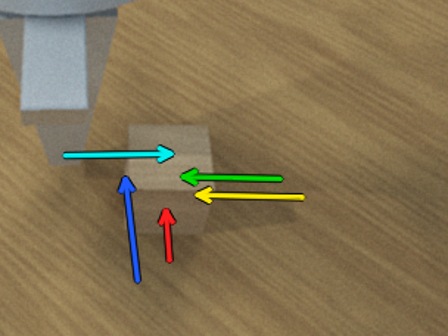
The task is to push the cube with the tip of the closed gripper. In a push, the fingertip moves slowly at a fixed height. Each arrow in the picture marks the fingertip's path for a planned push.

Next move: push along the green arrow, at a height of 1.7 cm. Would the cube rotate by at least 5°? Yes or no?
No
